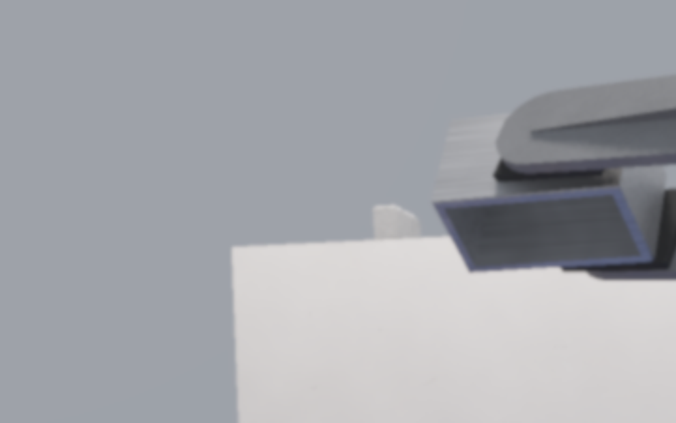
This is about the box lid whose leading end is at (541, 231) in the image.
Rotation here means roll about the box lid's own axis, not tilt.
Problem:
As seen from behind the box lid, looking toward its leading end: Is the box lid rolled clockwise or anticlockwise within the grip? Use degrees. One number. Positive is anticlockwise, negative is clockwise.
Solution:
10
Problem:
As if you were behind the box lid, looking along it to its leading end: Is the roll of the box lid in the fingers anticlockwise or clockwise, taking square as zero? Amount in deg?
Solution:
Anticlockwise, 10°
